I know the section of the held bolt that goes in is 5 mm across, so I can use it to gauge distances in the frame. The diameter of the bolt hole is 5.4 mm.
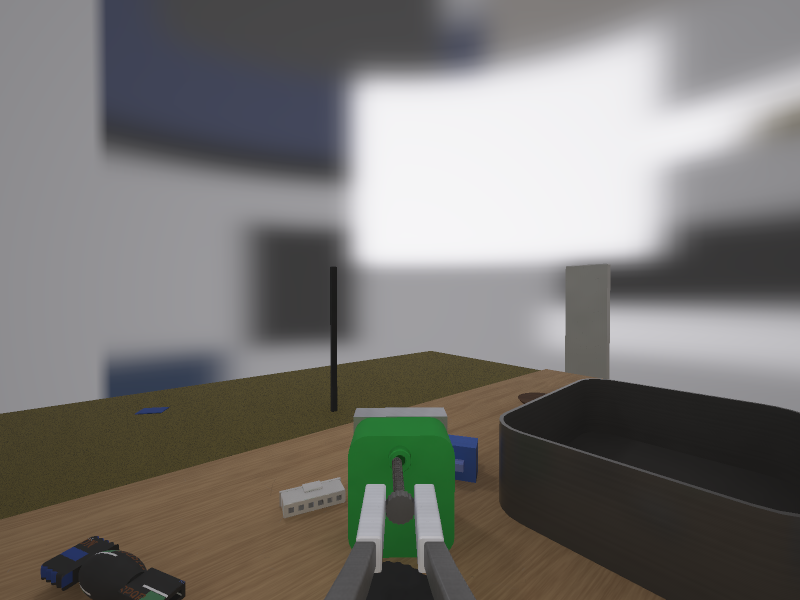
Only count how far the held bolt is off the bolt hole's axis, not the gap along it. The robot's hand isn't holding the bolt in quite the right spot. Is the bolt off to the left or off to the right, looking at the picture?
It's off to the left.

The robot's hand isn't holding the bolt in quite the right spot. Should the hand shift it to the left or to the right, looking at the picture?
It should shift it to the right.

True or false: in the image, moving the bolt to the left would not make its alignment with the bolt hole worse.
False

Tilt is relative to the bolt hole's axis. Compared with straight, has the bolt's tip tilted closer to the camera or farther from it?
Closer to the camera.

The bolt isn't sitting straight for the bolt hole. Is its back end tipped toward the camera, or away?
Away

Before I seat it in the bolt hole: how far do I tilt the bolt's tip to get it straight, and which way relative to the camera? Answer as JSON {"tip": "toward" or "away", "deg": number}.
{"tip": "away", "deg": 2}

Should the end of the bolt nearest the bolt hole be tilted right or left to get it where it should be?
right

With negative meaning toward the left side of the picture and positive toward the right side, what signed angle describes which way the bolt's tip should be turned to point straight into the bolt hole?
+2°

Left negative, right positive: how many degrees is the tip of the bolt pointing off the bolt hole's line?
-2°
